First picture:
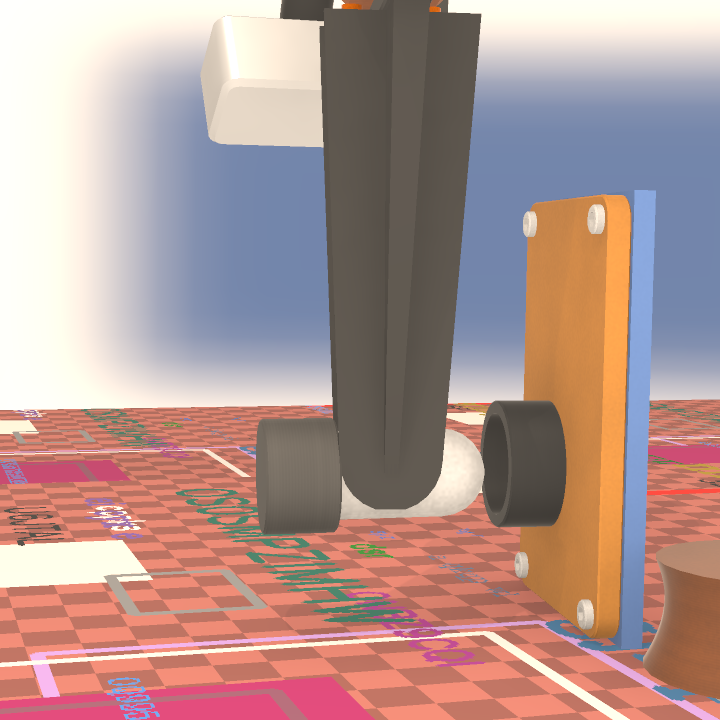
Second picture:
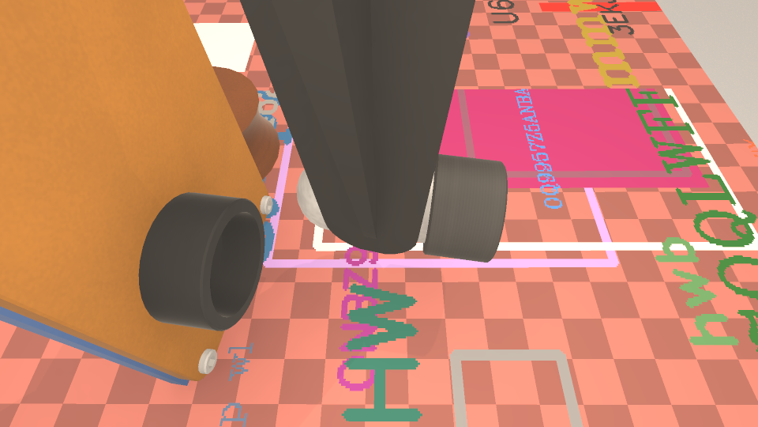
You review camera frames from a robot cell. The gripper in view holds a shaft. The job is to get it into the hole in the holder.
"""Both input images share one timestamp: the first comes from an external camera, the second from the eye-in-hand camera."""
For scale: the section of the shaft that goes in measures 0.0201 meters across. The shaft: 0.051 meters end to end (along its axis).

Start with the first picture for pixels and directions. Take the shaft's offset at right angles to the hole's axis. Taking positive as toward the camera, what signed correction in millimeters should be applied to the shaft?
-22.7 mm
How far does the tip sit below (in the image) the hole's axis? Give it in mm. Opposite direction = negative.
1.8
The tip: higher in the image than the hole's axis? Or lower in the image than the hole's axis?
Lower
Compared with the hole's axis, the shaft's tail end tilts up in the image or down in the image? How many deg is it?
Down, 1°
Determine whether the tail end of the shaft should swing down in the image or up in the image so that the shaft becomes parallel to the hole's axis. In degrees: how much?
Up, 1°
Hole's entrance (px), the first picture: (495, 463)
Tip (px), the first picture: (482, 470)
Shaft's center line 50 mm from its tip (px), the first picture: (265, 476)
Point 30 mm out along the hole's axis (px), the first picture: (375, 464)
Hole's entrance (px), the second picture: (238, 263)
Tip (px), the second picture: (299, 187)
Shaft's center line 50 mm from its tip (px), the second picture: (490, 211)
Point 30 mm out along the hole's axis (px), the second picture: (362, 280)
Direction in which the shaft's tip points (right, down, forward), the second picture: [-0.99, -0.13, 0.07]
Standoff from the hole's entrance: 9.0 mm
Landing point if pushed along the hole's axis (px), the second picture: (266, 184)
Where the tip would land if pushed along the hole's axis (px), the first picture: (520, 470)
